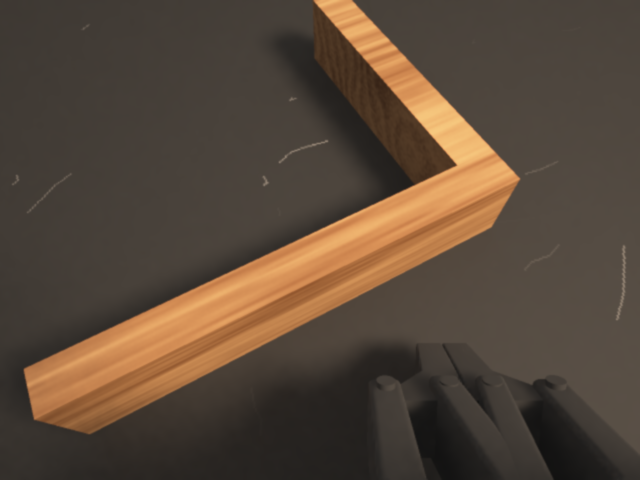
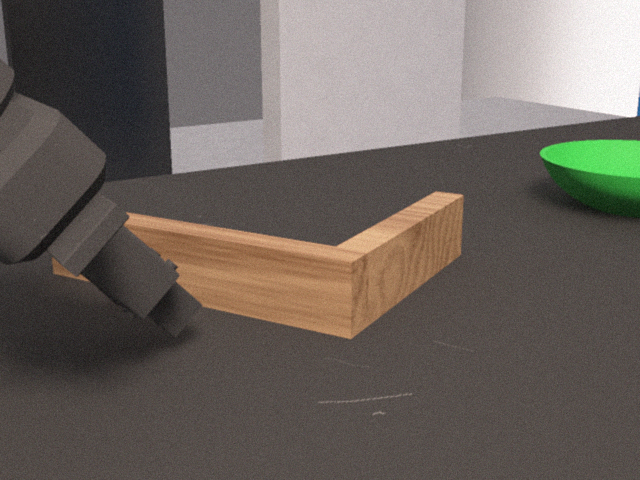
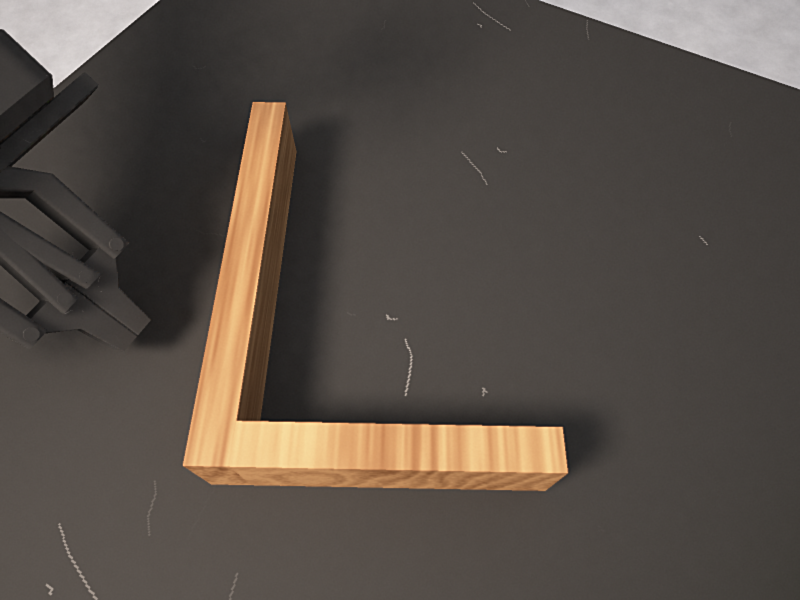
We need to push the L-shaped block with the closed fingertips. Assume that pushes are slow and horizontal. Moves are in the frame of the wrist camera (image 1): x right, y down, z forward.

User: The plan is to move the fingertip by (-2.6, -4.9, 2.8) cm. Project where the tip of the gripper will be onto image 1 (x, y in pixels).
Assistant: (349, 209)

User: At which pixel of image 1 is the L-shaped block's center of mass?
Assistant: (340, 197)

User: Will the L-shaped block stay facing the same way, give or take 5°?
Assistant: Yes

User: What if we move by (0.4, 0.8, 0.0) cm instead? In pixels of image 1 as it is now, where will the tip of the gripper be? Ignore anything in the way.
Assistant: (455, 393)

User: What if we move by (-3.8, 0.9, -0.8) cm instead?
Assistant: (312, 406)
